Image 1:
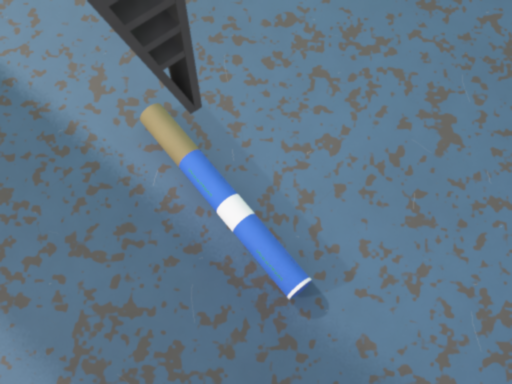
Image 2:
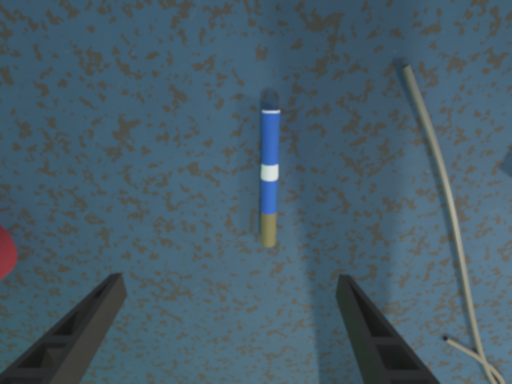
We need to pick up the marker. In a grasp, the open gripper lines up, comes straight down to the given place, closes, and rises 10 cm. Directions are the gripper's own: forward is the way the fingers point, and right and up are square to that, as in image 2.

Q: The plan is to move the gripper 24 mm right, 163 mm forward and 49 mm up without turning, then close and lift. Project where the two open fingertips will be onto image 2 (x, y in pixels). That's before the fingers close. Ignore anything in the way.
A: [223, 103] and [322, 104]

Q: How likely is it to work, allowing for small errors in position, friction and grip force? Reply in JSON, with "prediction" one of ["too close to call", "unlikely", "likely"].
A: {"prediction": "too close to call"}

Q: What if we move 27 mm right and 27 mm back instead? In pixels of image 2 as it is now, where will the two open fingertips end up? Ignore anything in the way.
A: [174, 349] and [448, 350]

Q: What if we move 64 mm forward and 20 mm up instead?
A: [166, 177] and [312, 178]

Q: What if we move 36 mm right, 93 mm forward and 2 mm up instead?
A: [233, 186] and [354, 186]
